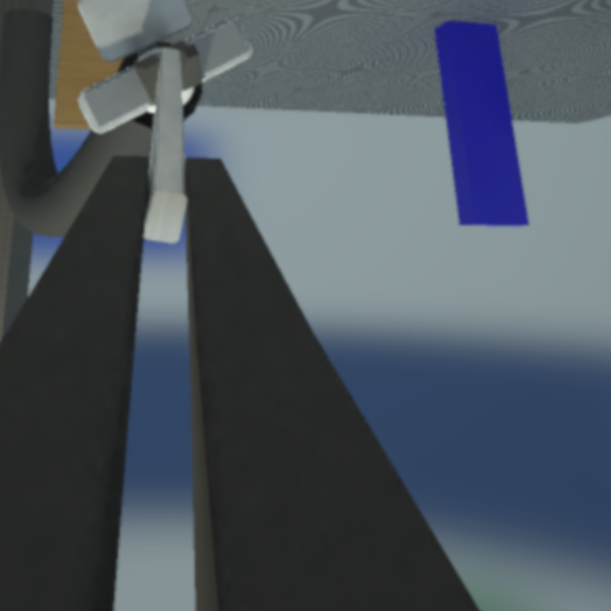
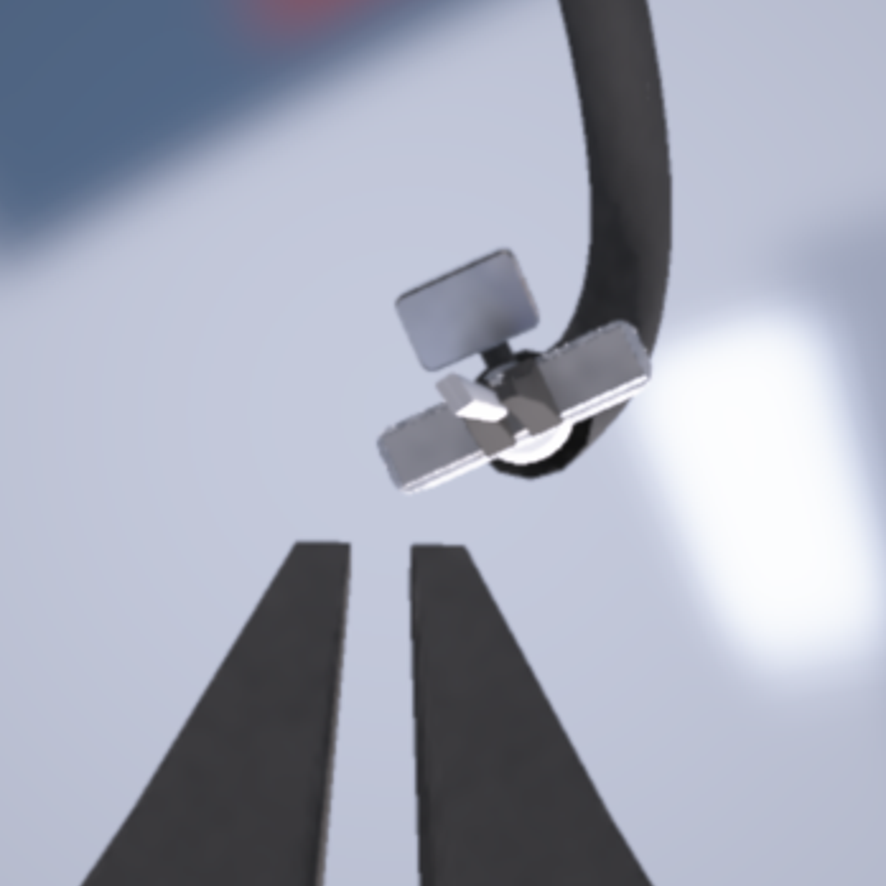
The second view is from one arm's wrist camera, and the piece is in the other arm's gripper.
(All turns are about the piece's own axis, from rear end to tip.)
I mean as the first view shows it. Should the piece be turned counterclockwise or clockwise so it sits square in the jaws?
counterclockwise
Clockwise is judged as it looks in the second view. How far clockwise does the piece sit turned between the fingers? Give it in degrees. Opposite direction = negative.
-8
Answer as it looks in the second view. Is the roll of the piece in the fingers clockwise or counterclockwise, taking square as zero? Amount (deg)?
counterclockwise, 8°
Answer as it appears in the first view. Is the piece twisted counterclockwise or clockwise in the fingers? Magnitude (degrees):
clockwise, 8°
